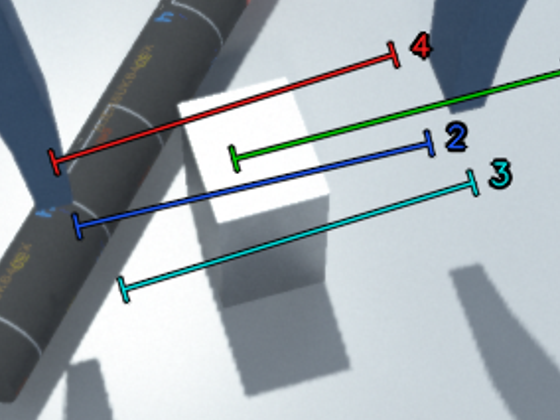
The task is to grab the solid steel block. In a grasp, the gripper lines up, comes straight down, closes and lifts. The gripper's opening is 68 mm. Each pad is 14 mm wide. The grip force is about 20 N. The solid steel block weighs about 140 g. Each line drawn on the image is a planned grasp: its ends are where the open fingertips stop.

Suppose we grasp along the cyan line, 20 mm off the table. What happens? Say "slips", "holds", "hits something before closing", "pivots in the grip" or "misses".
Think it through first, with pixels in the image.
Open fingertips: (123, 289) and (472, 182)
Way in: clear.
The fingers overlap it by 12 mm from their tips.
Width at the pads: 20 mm
Once gripped, the pads press on it head-on.
Weight: about 140 g
Center of mass: (253, 195), 11 mm horizontally from the middle of where it's gripped
The pads can hold that.
Answer: holds
